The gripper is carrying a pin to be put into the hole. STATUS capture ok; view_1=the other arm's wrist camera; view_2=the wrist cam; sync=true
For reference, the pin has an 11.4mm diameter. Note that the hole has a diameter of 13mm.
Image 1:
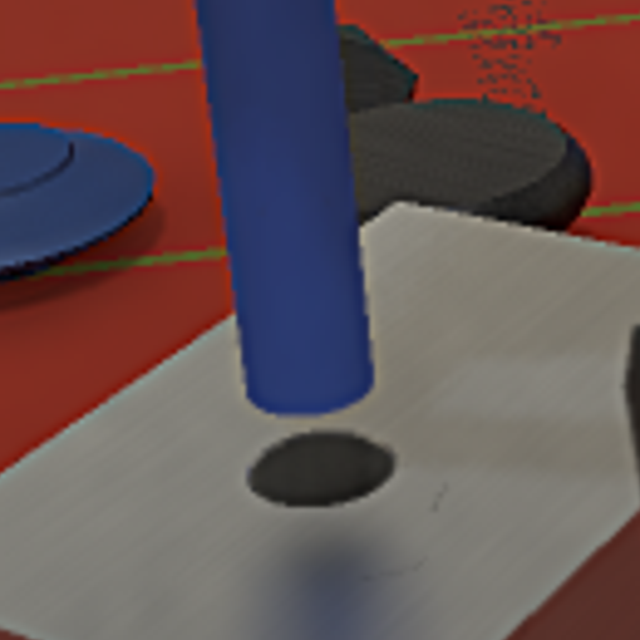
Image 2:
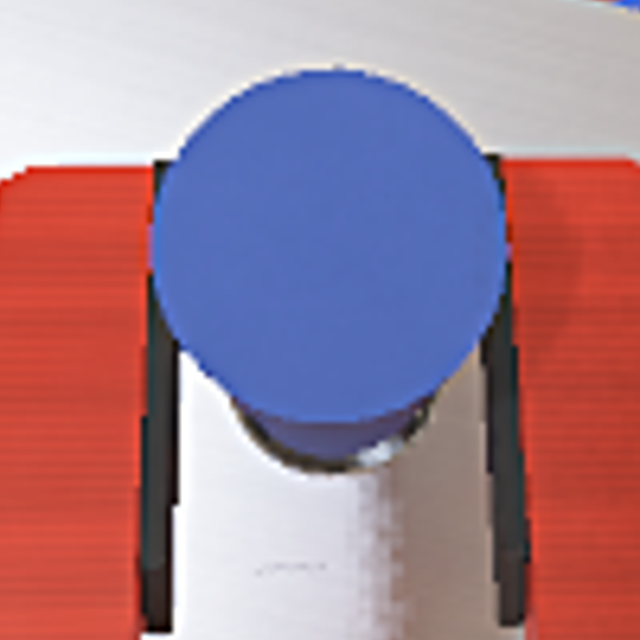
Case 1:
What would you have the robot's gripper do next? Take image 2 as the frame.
It's lined up and straight, so slide it straight in.
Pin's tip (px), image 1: [310, 385]
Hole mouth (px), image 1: [321, 467]
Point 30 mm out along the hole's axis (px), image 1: [285, 161]
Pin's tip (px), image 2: [333, 359]
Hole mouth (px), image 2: [335, 366]
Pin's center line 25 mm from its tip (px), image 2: [332, 338]
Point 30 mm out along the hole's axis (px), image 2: [335, 342]
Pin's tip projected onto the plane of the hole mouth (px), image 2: [333, 366]
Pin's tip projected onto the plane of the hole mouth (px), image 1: [320, 468]
